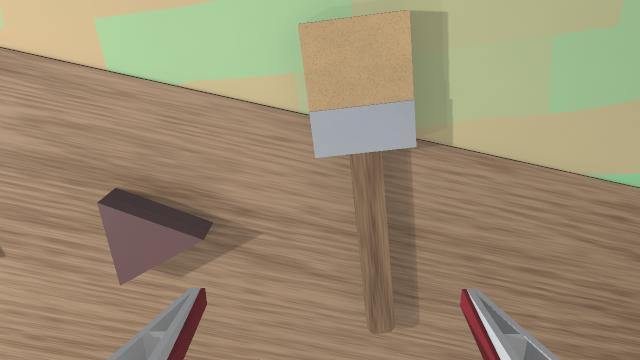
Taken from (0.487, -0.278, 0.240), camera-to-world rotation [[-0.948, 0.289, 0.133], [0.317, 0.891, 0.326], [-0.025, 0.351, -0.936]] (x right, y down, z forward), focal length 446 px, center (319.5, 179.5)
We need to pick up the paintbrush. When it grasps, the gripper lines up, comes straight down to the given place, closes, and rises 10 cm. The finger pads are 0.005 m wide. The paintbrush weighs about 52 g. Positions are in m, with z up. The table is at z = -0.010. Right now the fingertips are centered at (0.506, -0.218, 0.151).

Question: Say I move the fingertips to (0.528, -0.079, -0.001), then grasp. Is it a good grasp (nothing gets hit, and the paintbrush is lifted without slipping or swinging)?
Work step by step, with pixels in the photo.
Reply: Open fingertips: (319, 336) and (410, 337)
Their height above the table: 0.009 m
Way in: clear.
Between the pads: nothing. They close 0.003 m to the side of it.
Answer: No.

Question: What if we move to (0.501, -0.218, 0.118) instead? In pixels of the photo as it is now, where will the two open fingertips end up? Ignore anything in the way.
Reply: (250, 228) and (448, 228)

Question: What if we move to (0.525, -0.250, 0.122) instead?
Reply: (127, 160) and (340, 160)

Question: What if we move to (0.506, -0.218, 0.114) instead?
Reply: (237, 226) and (428, 226)

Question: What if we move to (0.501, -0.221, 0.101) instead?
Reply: (254, 195) and (432, 195)

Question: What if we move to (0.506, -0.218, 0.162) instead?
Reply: (193, 325) and (474, 327)
